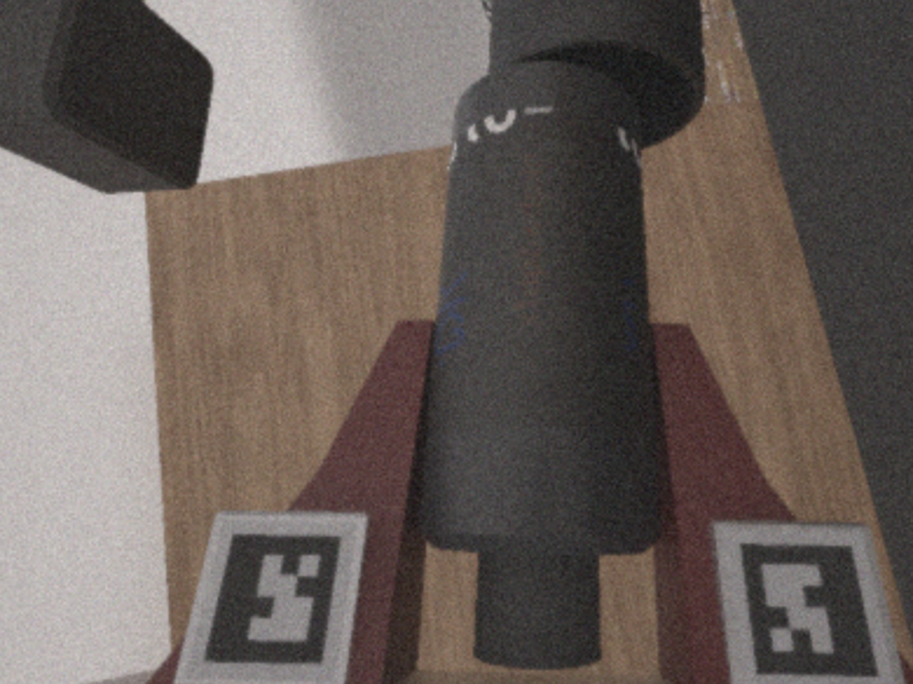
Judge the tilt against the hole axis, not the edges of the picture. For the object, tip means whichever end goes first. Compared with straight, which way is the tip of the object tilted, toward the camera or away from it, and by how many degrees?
Away from the camera, 8.3°
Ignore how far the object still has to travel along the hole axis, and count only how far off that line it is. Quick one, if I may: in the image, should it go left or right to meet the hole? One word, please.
right
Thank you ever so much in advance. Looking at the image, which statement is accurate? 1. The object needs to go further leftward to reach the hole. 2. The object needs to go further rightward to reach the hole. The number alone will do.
2
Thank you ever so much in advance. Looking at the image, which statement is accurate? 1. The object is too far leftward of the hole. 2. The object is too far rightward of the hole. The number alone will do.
1
